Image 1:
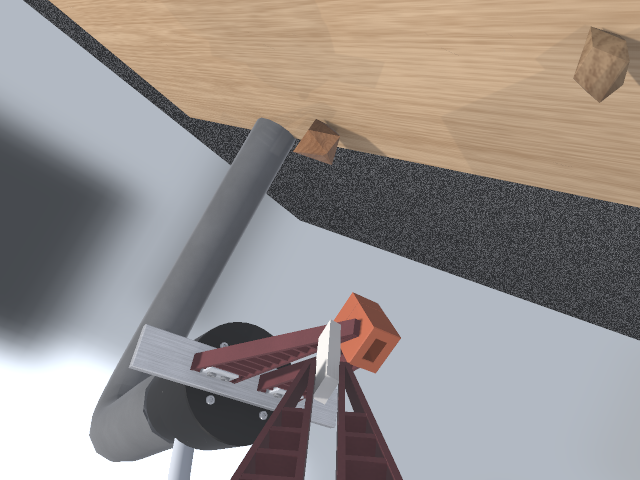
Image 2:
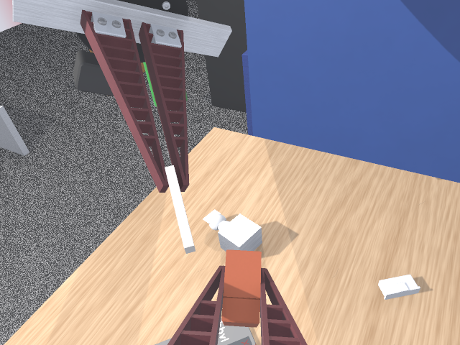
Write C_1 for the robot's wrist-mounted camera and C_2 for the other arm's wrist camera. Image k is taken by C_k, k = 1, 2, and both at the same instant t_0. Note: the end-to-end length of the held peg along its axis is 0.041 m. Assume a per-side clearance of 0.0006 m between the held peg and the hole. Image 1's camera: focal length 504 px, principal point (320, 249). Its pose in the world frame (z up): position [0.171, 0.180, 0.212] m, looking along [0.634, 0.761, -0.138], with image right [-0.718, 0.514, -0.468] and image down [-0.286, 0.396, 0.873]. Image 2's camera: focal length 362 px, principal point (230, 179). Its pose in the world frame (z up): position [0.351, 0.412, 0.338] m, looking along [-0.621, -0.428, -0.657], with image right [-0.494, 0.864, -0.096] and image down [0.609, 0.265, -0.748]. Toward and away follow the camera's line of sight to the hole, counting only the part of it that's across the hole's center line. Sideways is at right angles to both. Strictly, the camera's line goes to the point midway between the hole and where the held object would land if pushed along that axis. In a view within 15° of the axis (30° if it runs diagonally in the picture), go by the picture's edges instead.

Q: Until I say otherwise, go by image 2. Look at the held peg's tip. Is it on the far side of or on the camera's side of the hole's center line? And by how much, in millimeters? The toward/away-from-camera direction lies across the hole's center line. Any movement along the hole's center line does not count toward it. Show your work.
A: Image 2: tip at (190, 249), hole at (243, 256)
Image 1: tip at (329, 331), hole at (374, 351)
Let g be the gap along the axis, d the offset away from image 2's camera, and s the offset to the right in image 2
s ≈ -23.5 mm
In image 2 it looks 1.4 mm out along the axis: 0.97 g - 0.25 d - 0.02 s = 1.4
In image 1 it looks -11.0 mm across the axis (right is positive): 0.81 d + 0.59 s = -11.0
Solving: g = 1.9 mm, d = 3.5 mm
Answer: Far side, 3.5 mm
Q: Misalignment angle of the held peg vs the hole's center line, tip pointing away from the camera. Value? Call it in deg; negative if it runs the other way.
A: -2
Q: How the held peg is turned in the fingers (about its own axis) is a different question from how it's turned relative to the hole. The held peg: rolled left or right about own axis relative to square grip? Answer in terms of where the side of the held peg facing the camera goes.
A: Left
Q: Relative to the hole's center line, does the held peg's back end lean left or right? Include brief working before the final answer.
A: Tip at (190, 249)
30 mm back along its center line: (175, 190)
If it were straight, that would be at (197, 188)
The difference has a component of 21.3 px left
At about 2.1 px/mm, that's 21.3 / 2.1 = 10.1 mm
Its back end leans asin(10.1 / 30) = 20° that way, so its tip points right
Answer: Left
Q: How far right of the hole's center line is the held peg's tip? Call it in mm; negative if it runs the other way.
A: -23.5
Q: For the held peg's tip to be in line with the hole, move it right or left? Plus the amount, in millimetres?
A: Right, 23.5 mm
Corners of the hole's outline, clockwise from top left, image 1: (376, 339), (387, 343), (373, 362), (362, 358)
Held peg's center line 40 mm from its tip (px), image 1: (325, 387)
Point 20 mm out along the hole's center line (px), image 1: (393, 384)
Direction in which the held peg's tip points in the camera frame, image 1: [0.05, -0.26, 0.97]
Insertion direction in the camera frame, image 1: [-0.24, -0.42, 0.87]
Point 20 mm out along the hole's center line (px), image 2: (245, 212)
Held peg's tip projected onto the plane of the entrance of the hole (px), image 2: (189, 253)
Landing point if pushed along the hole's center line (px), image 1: (328, 328)
